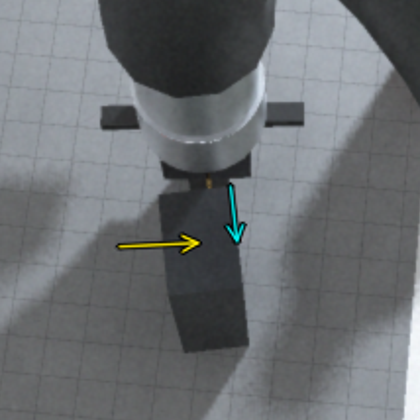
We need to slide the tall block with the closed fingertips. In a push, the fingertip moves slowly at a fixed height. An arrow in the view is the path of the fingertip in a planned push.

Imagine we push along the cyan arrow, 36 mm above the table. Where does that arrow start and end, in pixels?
From [230, 186] to [236, 240]

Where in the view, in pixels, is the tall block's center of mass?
[206, 274]

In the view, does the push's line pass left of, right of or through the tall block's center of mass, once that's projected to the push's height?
Right of it

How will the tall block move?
It slides, and turns clockwise by about 5° (seen from above).
